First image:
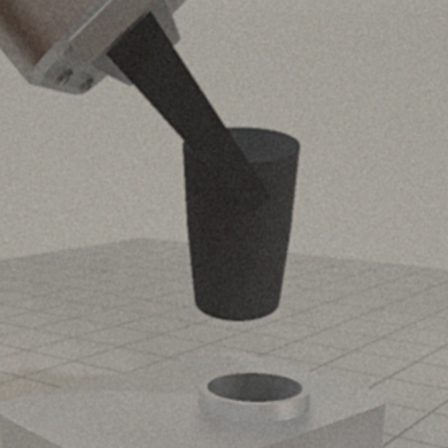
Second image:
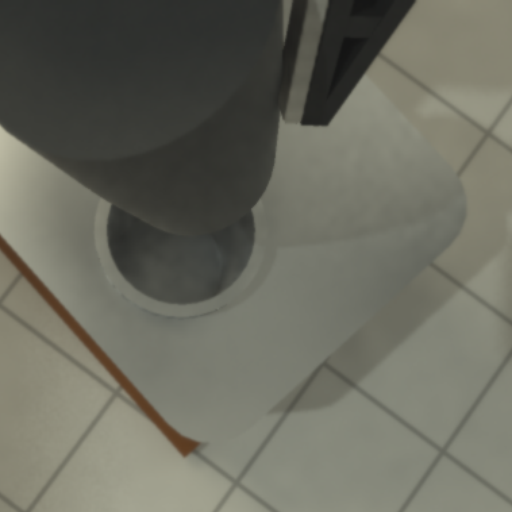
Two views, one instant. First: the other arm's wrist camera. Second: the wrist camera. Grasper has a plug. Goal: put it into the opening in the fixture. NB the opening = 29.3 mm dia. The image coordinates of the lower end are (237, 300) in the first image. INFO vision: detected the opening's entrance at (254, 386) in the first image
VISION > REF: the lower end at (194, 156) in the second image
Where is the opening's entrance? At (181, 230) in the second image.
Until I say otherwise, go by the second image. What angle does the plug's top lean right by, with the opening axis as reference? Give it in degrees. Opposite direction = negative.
-16
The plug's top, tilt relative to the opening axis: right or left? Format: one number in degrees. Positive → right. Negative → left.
-16
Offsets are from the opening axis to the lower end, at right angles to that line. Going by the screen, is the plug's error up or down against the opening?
The error is up on the screen.
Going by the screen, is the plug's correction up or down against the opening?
The correction is down on the screen.
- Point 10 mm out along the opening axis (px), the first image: (255, 354)
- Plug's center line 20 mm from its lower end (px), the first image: (238, 235)
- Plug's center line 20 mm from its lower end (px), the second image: (167, 105)
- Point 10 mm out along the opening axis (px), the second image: (185, 218)
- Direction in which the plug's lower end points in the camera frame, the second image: [0.25, 0.08, 0.96]
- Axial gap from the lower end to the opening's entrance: 26.4 mm
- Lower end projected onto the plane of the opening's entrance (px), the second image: (180, 200)
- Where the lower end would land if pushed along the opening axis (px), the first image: (235, 386)
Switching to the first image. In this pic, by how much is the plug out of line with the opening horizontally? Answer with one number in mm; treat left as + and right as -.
+5.9 mm
